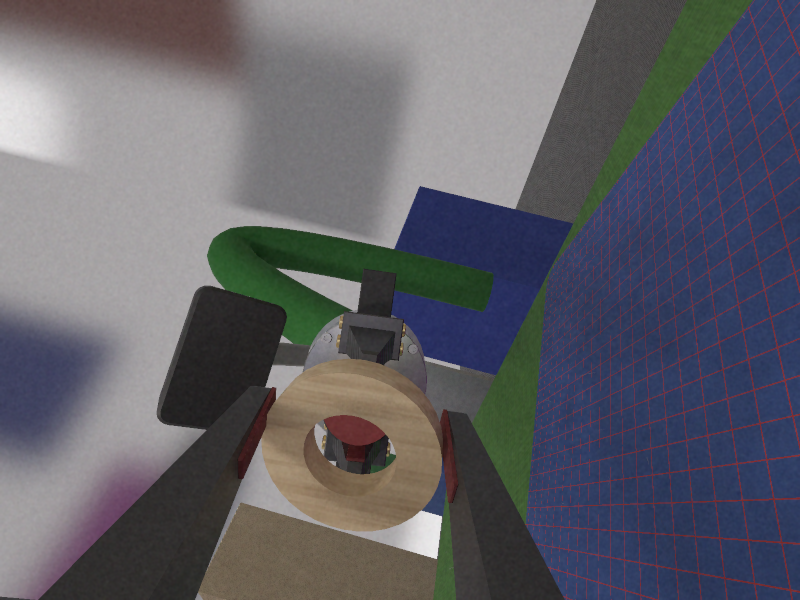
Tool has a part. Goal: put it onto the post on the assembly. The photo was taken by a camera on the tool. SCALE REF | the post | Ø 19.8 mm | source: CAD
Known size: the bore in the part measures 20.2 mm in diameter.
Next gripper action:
Swing the part's rear end 12 degrees right and 32 degrees up in the image, pivoting on its leading end. Shift the part 0.5 mm right and 7.2 mm up in the image. Then guide it straight on.
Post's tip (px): (360, 405)
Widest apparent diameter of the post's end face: 78 px
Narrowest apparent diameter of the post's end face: 75 px
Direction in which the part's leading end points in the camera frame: [0.13, -0.27, 0.95]
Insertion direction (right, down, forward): [-0.11, 0.27, 0.96]
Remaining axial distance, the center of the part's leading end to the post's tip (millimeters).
Can't tell exactly when looking along the axis: about 7 to 18 mm. A side view would settle it.
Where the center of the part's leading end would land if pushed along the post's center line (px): (357, 434)
